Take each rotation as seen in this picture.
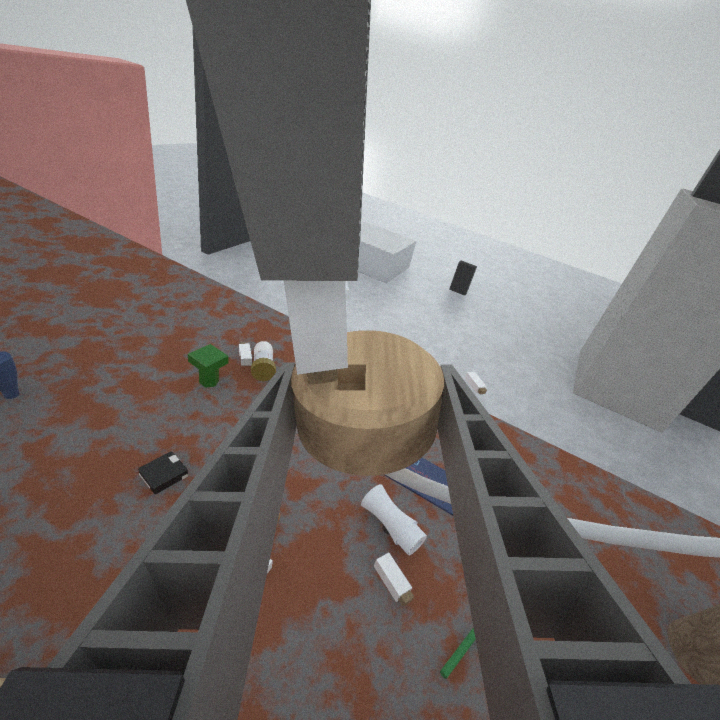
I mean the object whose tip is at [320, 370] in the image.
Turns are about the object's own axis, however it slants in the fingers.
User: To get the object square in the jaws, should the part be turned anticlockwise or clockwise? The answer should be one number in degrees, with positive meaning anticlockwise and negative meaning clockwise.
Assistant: -12

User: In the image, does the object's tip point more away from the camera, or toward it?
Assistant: Away
